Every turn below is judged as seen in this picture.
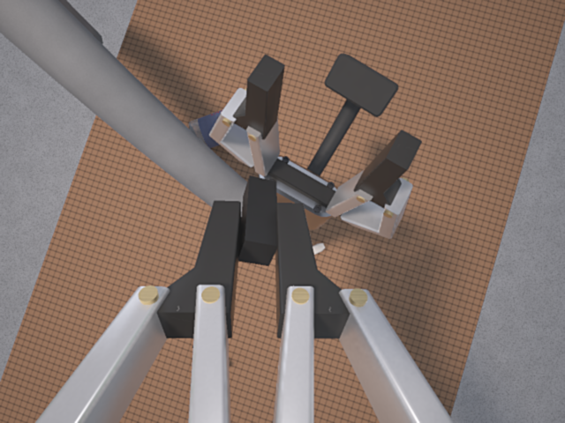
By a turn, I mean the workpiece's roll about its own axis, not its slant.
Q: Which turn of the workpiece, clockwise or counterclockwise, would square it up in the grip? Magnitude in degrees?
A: 13.5° counterclockwise
